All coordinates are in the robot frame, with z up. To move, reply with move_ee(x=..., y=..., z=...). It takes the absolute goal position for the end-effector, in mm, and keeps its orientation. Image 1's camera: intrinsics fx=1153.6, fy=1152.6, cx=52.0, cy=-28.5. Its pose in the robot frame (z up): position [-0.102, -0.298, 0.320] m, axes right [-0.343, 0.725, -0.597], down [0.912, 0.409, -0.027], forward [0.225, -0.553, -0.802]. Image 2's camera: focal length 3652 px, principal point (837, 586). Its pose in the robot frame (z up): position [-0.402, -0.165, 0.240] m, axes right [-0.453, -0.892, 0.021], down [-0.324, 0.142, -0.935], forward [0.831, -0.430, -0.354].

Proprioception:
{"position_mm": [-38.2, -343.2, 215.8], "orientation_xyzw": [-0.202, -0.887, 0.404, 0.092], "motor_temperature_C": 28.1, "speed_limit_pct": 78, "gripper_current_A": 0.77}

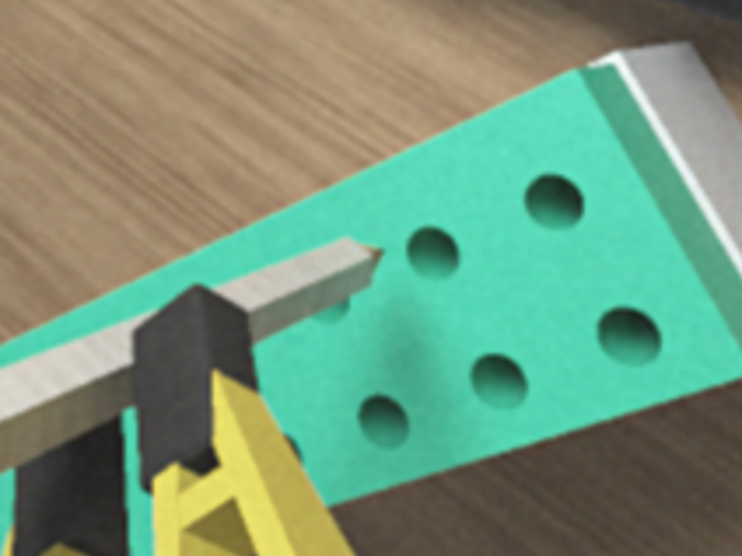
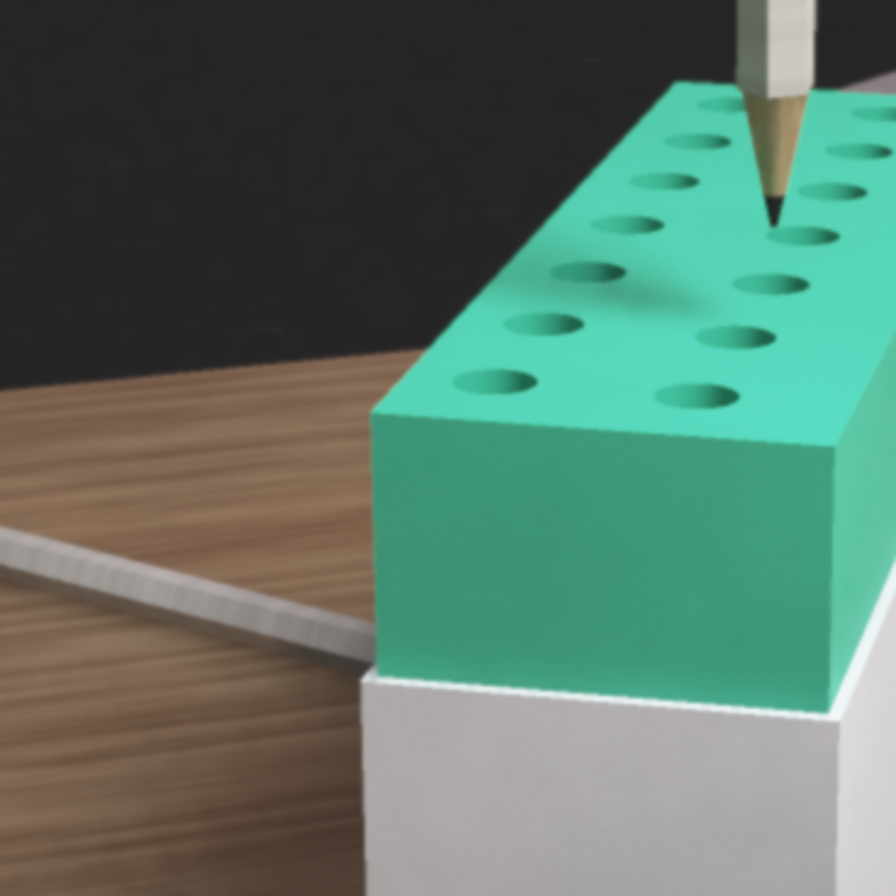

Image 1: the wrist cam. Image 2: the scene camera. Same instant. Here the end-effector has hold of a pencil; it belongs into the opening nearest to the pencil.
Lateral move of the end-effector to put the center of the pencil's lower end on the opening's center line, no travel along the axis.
move_ee(x=-38.4, y=-338.4, z=215.8)
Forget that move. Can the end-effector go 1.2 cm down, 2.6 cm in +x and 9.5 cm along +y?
move_ee(x=-12.2, y=-248.2, z=203.8)
